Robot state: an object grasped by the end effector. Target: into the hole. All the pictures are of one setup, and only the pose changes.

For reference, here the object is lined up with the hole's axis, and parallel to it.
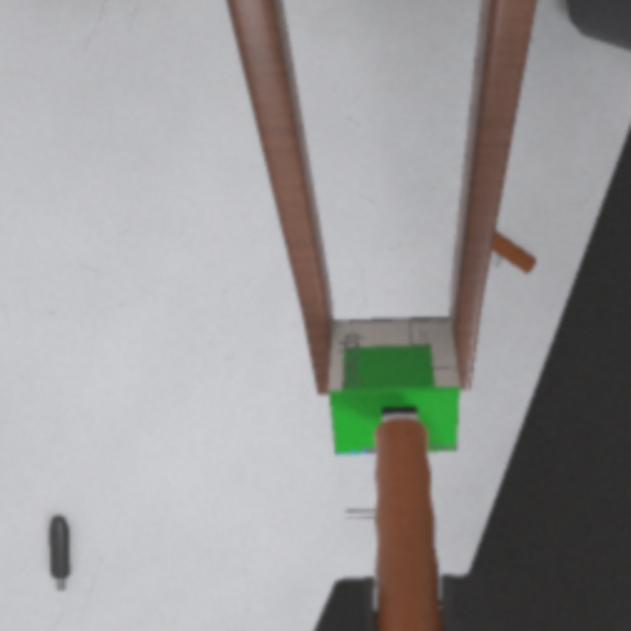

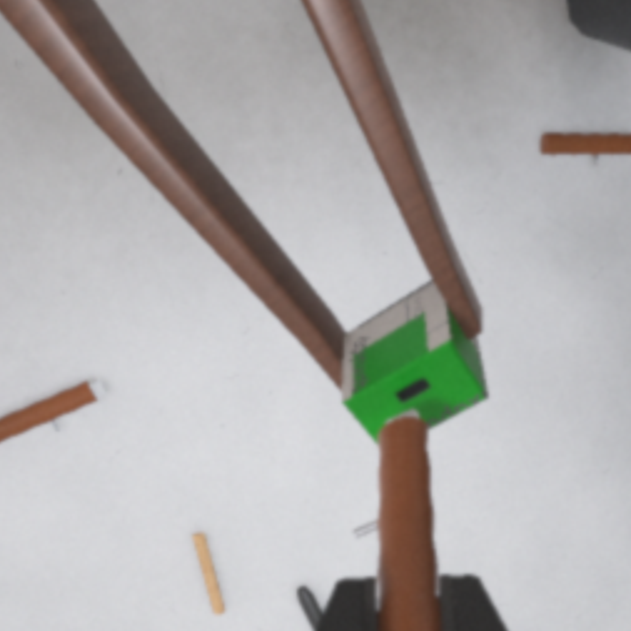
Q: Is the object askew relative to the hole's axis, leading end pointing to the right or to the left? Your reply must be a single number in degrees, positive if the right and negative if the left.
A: 0
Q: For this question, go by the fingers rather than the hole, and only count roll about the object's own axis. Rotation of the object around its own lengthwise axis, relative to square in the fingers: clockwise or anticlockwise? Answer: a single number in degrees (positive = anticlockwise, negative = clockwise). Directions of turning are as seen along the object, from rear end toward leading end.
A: 28
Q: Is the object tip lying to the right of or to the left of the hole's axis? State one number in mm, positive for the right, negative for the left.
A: -2.7
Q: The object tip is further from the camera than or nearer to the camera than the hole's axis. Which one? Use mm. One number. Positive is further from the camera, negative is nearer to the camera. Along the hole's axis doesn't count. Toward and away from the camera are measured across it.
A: 2.6
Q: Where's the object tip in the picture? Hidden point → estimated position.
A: (402, 419)
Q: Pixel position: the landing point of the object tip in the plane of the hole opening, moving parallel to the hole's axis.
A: (401, 400)

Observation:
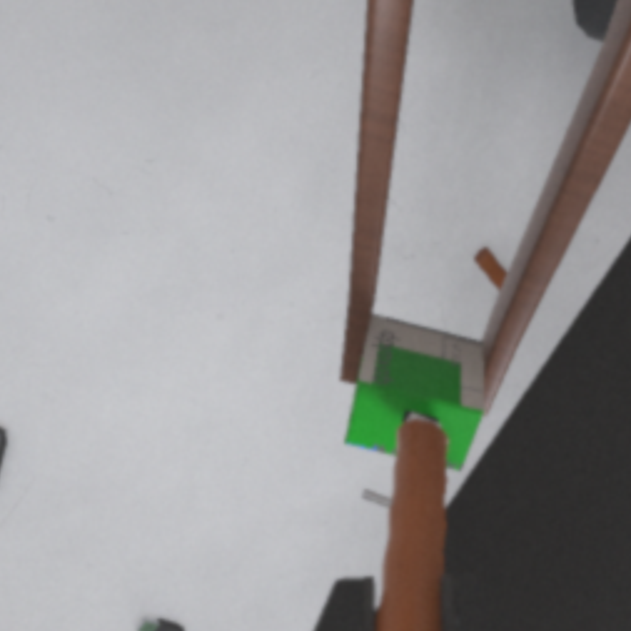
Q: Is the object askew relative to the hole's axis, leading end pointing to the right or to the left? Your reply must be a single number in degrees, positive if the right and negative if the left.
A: 0
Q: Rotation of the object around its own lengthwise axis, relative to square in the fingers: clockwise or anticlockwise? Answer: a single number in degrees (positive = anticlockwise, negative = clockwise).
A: -25
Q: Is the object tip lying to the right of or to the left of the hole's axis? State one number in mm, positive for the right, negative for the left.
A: 0.8
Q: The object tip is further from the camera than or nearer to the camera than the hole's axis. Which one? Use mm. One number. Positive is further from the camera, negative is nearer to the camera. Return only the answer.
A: -1.5
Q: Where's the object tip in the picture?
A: (423, 423)
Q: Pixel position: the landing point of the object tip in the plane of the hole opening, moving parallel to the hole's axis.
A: (424, 415)

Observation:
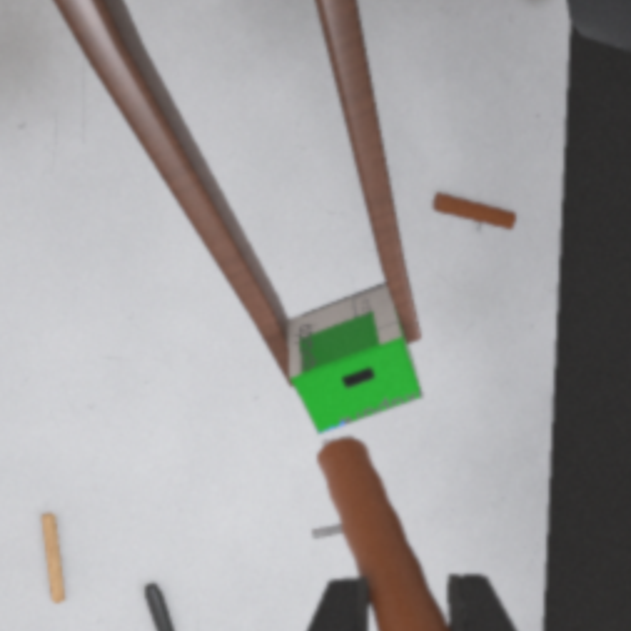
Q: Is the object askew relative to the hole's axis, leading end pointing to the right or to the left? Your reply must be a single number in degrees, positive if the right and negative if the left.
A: -9
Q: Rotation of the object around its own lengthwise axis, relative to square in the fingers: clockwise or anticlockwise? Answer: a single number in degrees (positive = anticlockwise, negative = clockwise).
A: 1
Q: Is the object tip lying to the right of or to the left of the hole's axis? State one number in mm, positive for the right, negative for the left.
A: -6.9
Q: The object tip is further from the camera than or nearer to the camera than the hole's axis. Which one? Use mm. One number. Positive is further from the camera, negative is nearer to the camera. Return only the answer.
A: 1.9
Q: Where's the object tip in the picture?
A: (337, 442)
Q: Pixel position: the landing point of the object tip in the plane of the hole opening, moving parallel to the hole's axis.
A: (331, 388)

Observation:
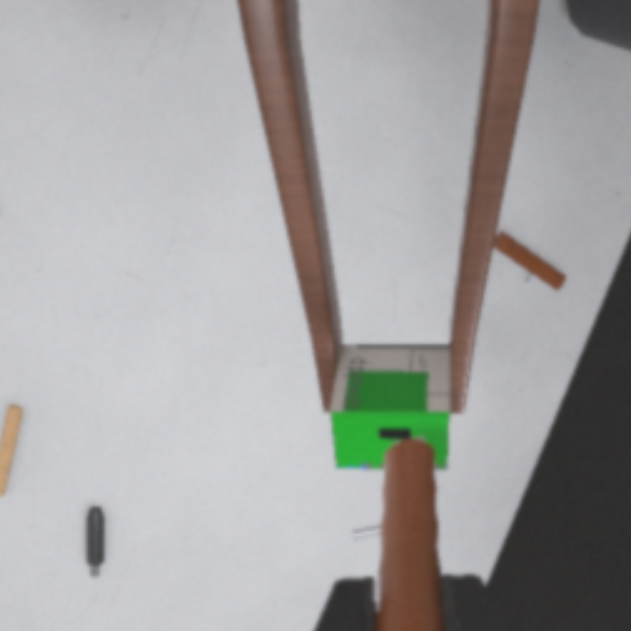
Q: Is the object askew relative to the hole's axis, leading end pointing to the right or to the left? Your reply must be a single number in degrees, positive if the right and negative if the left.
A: -2
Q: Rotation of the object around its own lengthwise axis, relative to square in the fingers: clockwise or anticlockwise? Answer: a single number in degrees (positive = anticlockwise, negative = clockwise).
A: 14
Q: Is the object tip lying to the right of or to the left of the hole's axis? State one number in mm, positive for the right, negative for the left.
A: 3.6
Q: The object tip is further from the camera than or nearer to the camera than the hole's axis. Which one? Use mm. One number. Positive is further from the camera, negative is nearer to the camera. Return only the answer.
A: -6.6
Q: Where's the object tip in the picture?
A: (409, 444)
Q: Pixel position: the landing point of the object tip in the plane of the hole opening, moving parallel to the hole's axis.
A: (411, 412)

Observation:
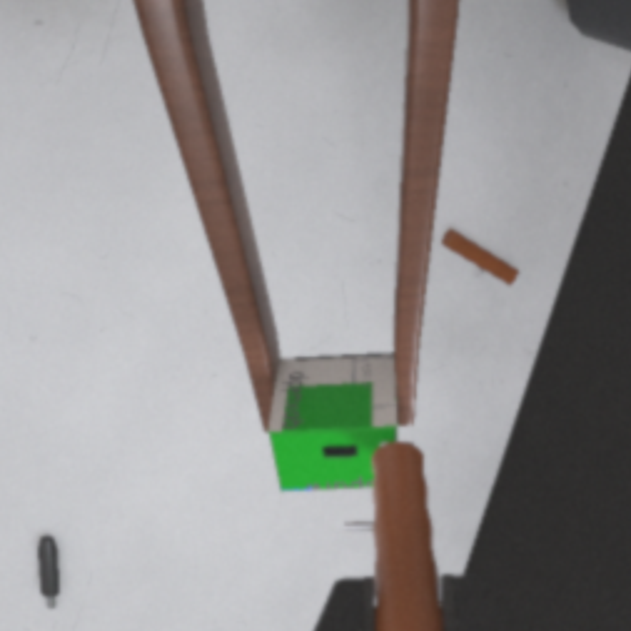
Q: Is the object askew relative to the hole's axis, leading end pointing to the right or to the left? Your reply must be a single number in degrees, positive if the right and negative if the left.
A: 0
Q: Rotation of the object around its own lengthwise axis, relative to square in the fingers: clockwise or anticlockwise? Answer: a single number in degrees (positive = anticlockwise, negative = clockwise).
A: 0
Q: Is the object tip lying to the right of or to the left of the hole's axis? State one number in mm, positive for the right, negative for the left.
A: 13.1
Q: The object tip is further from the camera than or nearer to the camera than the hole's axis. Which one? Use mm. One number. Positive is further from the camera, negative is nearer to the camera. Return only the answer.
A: -1.7
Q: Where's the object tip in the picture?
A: (397, 447)
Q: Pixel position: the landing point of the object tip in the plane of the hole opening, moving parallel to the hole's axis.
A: (397, 446)

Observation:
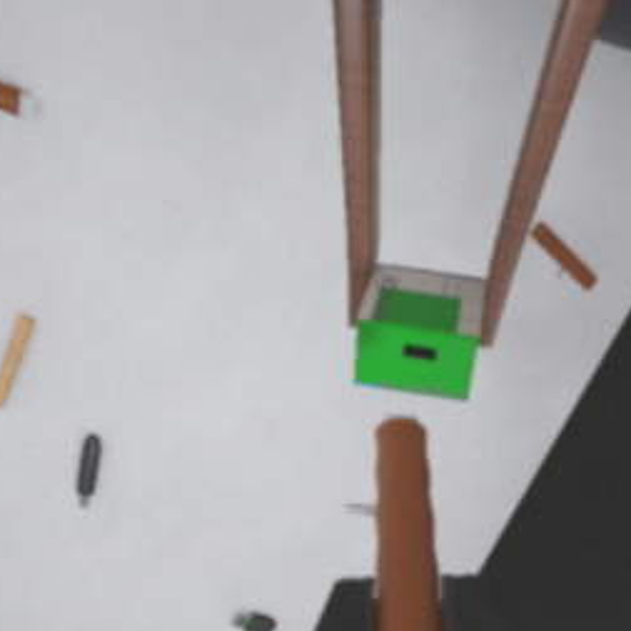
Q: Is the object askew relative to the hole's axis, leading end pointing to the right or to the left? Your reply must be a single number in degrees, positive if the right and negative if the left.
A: -9
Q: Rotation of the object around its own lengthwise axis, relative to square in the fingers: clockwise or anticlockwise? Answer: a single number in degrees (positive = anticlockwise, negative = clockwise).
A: -8
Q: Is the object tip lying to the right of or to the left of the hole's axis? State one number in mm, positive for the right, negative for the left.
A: -1.0
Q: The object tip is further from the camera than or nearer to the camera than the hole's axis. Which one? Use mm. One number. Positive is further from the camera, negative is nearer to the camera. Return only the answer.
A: 4.6
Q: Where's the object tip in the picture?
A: (400, 419)
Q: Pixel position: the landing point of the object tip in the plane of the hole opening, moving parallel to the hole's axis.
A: (411, 368)

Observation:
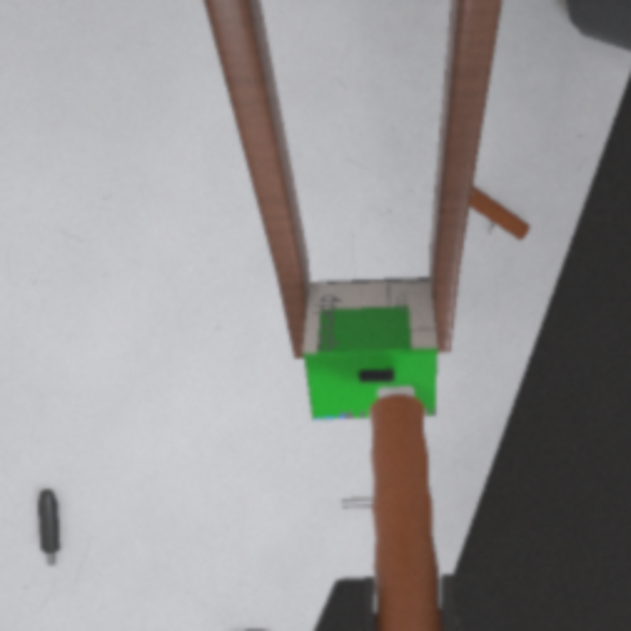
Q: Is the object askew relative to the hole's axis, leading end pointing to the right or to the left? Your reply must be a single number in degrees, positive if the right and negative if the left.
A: -1
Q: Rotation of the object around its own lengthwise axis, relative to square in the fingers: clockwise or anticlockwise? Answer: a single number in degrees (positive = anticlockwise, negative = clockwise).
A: 0
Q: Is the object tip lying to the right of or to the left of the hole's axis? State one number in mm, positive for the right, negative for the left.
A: 4.0
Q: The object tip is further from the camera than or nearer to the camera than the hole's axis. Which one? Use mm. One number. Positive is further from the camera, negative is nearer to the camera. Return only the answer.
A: 0.2
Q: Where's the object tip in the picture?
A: (395, 392)
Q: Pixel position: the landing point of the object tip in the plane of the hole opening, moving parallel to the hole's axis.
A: (395, 376)
